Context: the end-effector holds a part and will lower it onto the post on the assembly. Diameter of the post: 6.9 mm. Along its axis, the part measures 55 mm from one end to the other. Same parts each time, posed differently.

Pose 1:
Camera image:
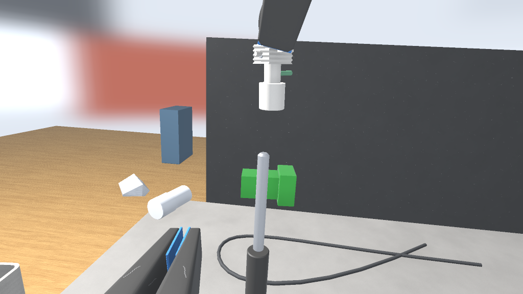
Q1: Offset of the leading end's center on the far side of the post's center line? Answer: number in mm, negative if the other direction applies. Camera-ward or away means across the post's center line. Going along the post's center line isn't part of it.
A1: 1.2

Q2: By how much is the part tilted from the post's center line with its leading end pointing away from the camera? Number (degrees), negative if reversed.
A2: 3.7

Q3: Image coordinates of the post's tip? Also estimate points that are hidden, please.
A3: (263, 152)

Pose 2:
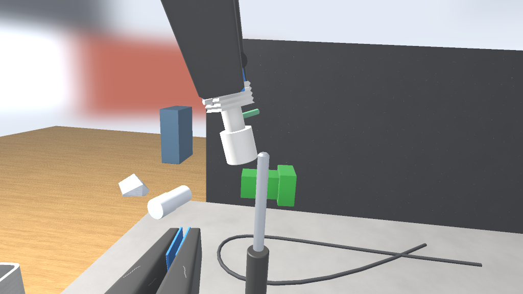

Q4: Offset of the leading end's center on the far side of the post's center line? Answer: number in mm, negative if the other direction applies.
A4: -33.1

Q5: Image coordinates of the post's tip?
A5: (263, 152)

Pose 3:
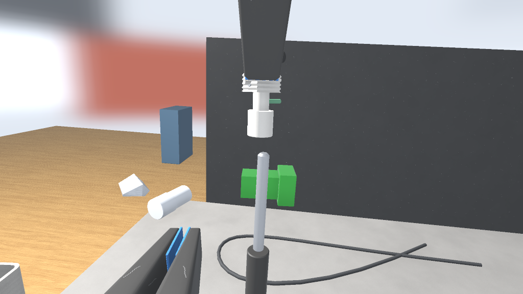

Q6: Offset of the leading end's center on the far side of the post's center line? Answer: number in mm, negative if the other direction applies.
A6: -2.0

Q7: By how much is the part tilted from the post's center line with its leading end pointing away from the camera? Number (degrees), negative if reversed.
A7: -2.1

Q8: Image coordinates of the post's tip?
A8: (263, 152)

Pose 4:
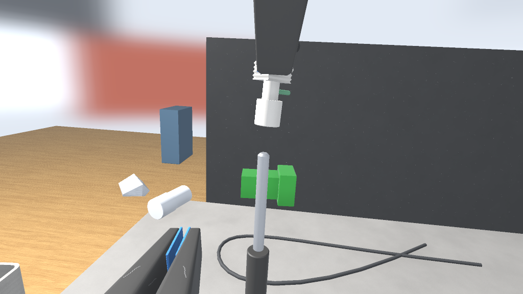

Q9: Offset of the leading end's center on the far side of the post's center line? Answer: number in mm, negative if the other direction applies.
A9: -1.6

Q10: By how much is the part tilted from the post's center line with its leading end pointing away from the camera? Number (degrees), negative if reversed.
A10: -3.3

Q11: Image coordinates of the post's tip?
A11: (263, 152)

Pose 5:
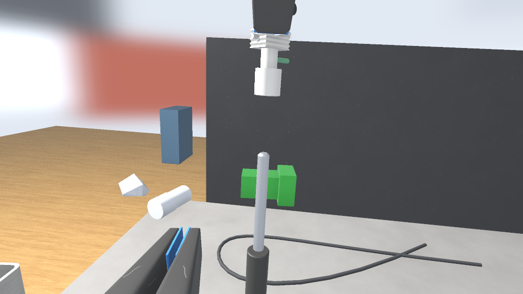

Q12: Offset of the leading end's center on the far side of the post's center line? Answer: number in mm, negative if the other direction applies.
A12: 0.0

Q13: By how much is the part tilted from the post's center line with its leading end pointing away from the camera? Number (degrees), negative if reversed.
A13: 0.0

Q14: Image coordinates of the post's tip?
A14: (263, 152)

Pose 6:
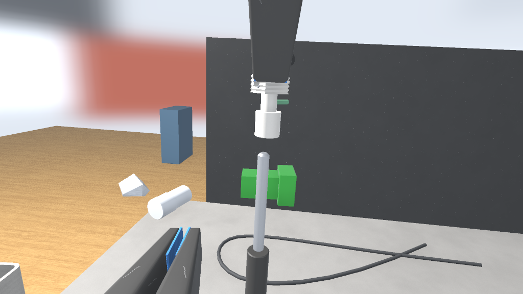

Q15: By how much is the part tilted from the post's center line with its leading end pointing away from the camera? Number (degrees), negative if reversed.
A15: 0.0

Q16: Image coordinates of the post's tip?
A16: (263, 152)

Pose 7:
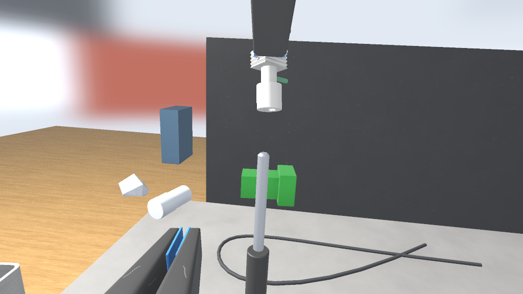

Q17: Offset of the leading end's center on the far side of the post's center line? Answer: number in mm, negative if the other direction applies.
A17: 2.4

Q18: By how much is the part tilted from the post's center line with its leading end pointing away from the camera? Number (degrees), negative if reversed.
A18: -16.9

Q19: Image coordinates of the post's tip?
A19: (263, 152)

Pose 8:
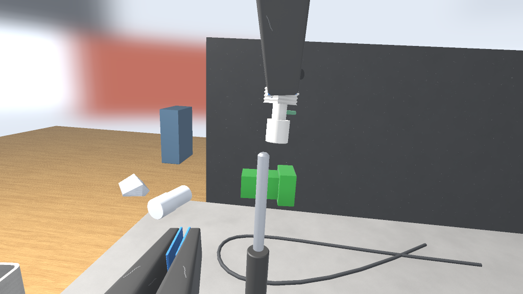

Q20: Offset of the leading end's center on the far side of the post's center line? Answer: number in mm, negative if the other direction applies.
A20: 15.7

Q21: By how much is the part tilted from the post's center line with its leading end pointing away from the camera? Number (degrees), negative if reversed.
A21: -5.7

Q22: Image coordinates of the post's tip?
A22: (263, 152)
